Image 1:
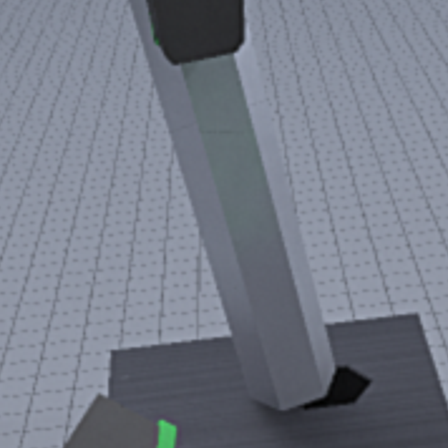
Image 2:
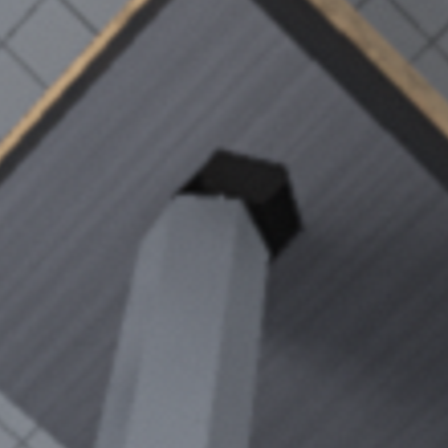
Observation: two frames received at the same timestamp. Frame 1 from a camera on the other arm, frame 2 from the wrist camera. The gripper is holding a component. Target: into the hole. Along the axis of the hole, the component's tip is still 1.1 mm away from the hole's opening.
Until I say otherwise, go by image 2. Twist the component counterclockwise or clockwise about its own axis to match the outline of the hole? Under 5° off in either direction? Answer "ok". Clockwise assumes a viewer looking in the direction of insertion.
Clockwise

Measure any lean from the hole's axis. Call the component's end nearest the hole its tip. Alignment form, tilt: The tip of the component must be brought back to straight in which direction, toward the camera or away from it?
The tip must be brought back 9° away from the camera.

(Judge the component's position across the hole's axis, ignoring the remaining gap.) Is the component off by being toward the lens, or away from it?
Away from the lens, 3.8 mm.

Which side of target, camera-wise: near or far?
Far.
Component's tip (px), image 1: (293, 382)
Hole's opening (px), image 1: (326, 385)
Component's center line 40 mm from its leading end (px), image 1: (222, 133)
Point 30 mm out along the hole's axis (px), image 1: (306, 191)
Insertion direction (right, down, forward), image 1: [0.09, 0.83, 0.56]
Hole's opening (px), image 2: (237, 213)
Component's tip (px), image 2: (204, 248)
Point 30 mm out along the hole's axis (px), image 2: (224, 311)
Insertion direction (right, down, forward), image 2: [0.09, -0.43, 0.90]
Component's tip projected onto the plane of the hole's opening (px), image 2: (205, 244)
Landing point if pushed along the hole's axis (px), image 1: (293, 389)
